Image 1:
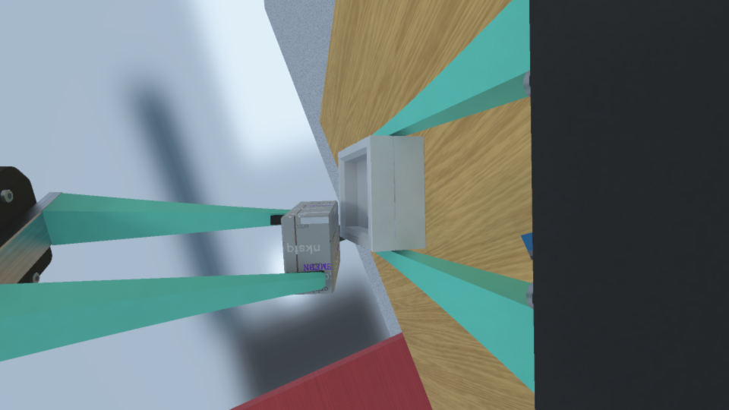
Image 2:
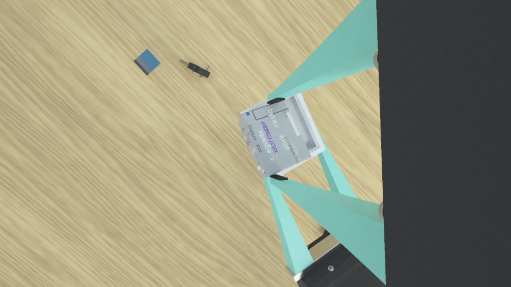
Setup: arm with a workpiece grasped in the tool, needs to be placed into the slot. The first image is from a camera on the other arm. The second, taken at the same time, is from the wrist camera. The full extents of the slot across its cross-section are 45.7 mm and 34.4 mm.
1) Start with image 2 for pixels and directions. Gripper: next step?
Tilt the workpiece's tail end 15° down in the image and 7° away from the camera, pivoting on its leading end. Twist it 6° counterclockwise, as seen from its tail end. Move the workpiece 8.8 mm up in the image and 20.0 mm away from the camera. Then guide it straight in.
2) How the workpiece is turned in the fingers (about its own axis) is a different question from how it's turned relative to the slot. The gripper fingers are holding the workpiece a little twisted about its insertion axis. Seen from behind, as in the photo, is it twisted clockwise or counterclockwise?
Counterclockwise
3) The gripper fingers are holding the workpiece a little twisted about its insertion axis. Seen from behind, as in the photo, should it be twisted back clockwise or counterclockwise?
Clockwise
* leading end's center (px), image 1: [336, 241]
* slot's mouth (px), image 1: [352, 194]
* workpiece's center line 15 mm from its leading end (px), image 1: [304, 242]
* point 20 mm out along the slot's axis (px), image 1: [309, 195]
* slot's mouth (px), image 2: [289, 130]
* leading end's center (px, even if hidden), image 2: [269, 143]
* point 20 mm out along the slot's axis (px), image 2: [301, 129]
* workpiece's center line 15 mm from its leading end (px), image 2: [274, 137]
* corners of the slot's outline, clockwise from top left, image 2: [258, 112], [294, 94], [317, 146], [282, 166]
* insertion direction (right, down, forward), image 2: [-0.31, 0.01, 0.95]
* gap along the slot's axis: 8.1 mm
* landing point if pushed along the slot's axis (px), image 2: [265, 143]
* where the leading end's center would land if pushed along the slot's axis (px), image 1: [353, 240]
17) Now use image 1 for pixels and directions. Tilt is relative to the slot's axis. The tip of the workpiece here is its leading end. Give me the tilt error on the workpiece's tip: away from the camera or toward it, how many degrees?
Toward the camera, 16°
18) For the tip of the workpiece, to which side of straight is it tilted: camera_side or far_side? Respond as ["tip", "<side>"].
["tip", "camera_side"]
